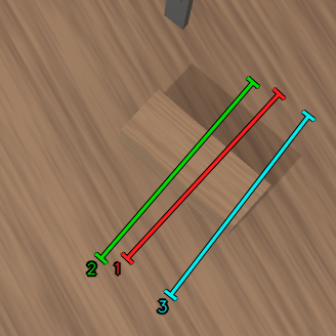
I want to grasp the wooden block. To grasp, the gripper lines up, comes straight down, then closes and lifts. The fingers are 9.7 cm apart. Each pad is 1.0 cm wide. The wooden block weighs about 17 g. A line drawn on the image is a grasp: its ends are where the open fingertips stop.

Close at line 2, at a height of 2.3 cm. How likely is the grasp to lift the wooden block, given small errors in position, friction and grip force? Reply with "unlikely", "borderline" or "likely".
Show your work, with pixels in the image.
Open fingertips: (101, 258) and (252, 82)
Way in: clear.
Between the pads: nothing. They close 0.3 cm short of it.
Answer: unlikely
